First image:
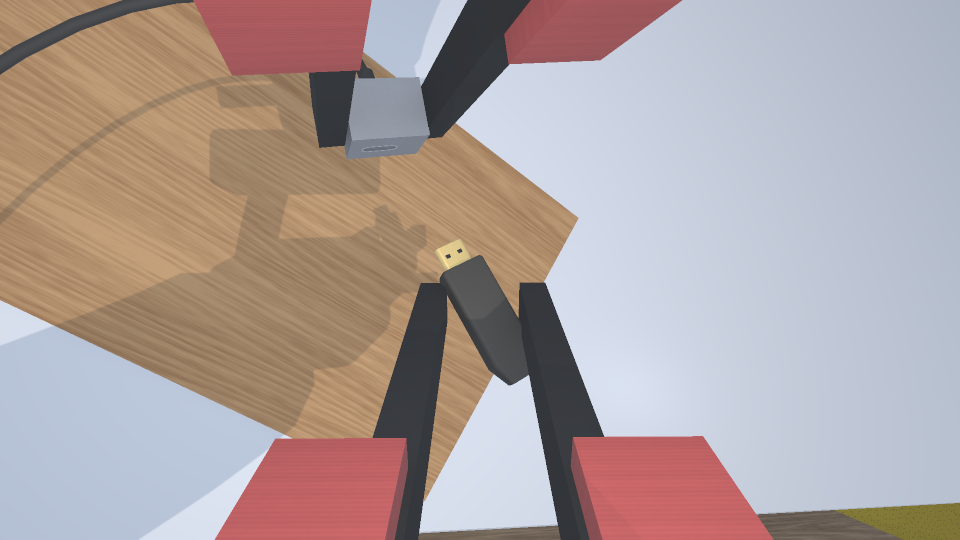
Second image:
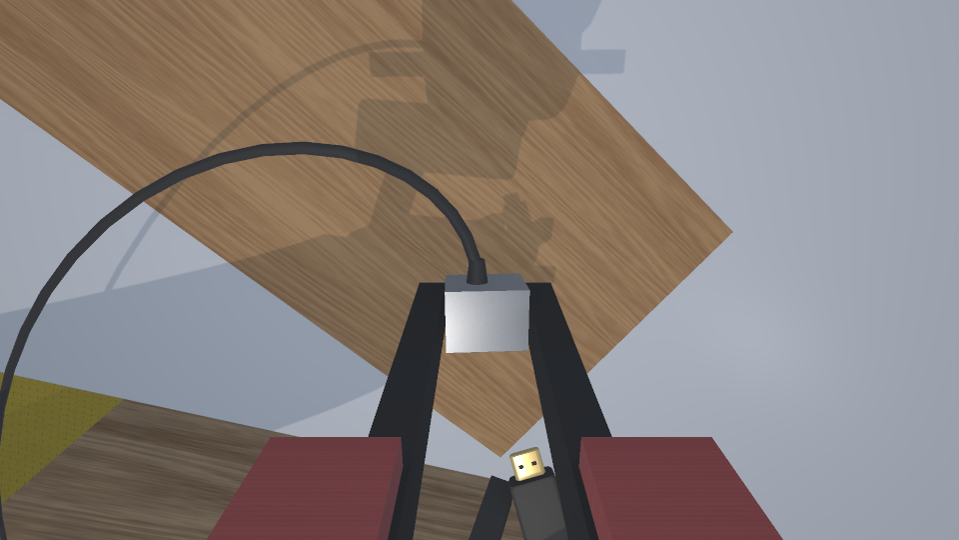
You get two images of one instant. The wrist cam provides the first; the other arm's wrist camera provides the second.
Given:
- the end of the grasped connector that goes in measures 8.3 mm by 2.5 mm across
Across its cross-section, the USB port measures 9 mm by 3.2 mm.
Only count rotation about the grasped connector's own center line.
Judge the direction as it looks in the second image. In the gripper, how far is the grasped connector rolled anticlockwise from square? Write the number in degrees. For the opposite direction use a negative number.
15.8
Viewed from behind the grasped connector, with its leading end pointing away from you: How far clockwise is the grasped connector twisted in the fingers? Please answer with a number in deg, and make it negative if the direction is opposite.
15.8
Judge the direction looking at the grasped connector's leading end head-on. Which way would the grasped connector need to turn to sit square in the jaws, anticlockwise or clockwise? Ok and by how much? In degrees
clockwise, 15.8°
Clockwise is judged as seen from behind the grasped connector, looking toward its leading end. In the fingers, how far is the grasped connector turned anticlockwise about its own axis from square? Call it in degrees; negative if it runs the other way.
-15.8
